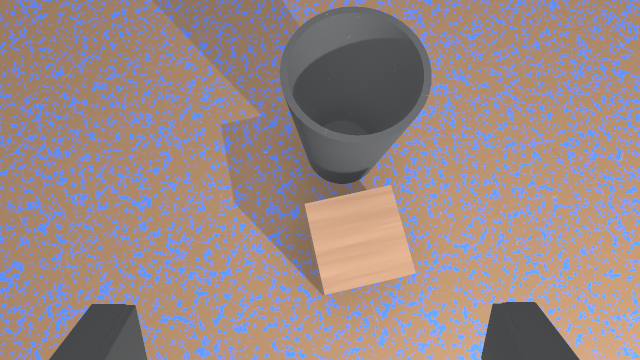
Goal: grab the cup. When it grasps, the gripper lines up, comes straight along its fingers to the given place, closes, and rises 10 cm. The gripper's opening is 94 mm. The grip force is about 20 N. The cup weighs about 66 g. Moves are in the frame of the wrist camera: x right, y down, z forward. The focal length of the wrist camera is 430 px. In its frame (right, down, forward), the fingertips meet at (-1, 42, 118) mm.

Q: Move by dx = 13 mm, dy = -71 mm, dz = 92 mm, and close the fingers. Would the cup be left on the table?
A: No.
